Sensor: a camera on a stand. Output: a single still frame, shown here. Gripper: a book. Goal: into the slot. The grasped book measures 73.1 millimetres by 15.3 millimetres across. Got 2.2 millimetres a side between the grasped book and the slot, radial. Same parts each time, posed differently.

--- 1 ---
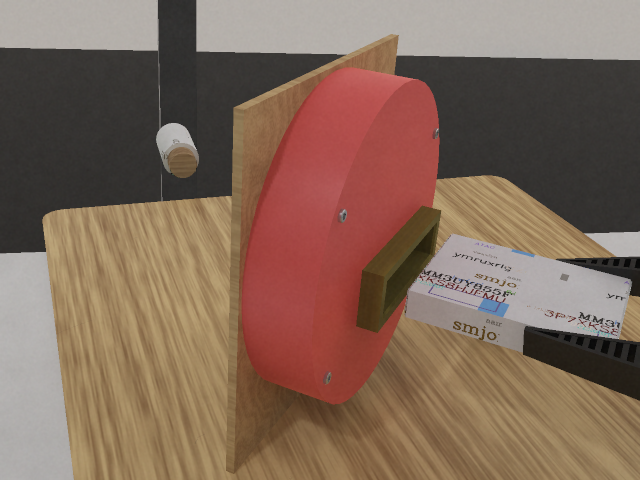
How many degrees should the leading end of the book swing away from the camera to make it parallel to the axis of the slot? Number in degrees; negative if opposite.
0

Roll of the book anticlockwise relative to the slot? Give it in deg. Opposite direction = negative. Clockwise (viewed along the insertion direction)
0

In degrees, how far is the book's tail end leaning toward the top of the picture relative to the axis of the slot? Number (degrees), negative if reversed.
0

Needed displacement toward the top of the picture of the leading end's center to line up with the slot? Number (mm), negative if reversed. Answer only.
0.0
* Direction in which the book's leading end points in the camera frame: [-0.90, -0.25, 0.35]

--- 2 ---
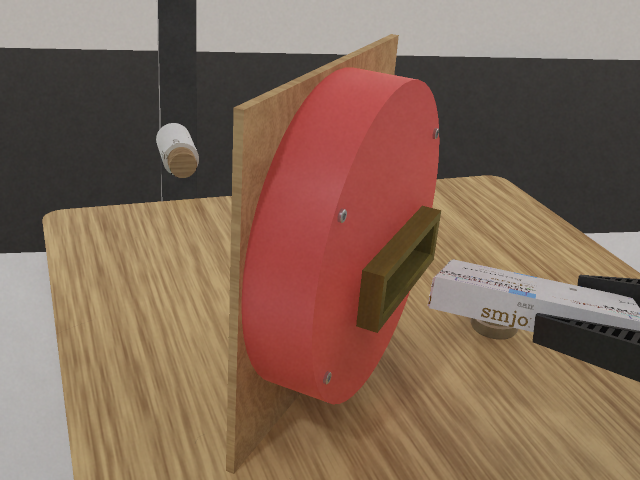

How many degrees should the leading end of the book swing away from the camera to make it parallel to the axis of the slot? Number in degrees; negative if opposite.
6

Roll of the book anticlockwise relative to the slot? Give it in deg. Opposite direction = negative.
-20

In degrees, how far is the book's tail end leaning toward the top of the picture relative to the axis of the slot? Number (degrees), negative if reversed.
3

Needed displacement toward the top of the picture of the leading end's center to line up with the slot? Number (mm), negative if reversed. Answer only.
3.0
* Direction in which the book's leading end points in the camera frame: [-0.95, -0.20, 0.25]

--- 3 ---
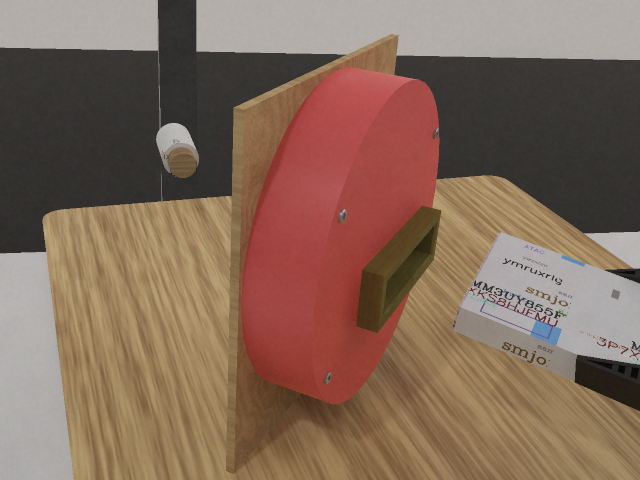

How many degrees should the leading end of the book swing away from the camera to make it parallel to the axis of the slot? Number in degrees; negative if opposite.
4

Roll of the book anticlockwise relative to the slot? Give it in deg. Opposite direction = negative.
7

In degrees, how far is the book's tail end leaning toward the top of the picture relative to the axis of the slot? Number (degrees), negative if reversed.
-6

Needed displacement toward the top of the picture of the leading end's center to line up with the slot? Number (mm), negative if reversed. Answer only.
-3.8
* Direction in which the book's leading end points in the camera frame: [-0.89, -0.36, 0.28]

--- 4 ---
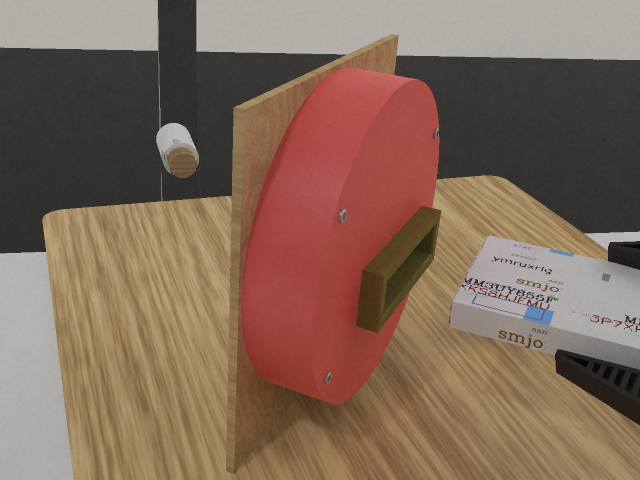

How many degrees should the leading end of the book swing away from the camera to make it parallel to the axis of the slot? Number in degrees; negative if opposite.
0

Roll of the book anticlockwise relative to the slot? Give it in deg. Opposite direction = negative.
4

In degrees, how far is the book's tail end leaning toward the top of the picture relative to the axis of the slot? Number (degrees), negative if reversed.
2

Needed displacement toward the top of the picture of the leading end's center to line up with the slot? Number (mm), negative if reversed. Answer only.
-2.6
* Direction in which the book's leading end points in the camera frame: [-0.91, -0.22, 0.35]
